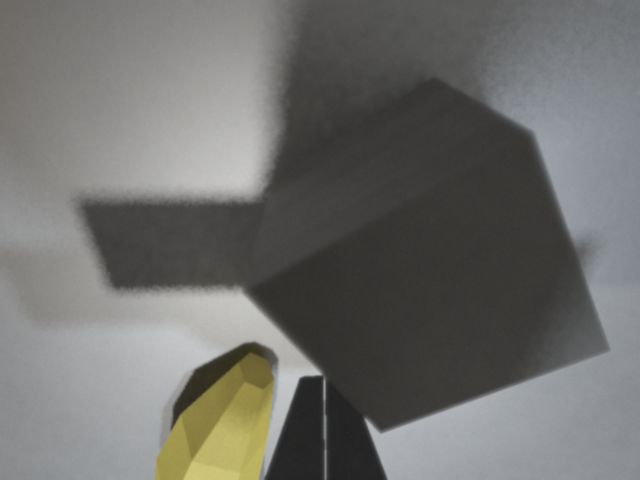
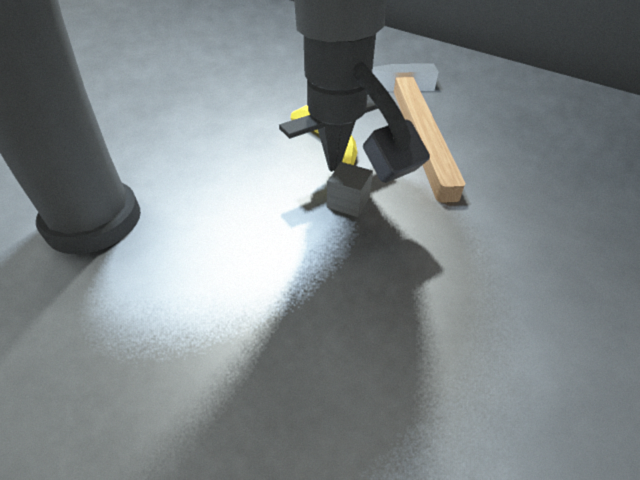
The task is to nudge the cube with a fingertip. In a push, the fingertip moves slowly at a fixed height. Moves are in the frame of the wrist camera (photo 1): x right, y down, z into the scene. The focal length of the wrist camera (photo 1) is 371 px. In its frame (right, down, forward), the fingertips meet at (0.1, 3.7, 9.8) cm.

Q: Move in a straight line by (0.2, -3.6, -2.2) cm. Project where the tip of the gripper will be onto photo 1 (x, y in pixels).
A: (334, 243)

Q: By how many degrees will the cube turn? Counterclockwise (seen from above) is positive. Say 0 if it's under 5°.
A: -12
